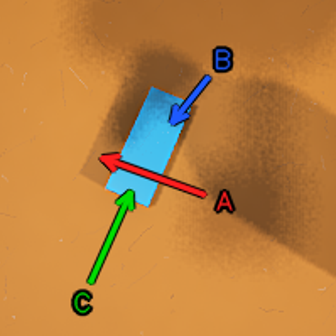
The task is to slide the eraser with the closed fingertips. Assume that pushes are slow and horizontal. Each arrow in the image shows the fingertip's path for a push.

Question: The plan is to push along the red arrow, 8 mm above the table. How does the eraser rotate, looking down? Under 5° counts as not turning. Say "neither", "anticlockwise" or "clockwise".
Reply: clockwise
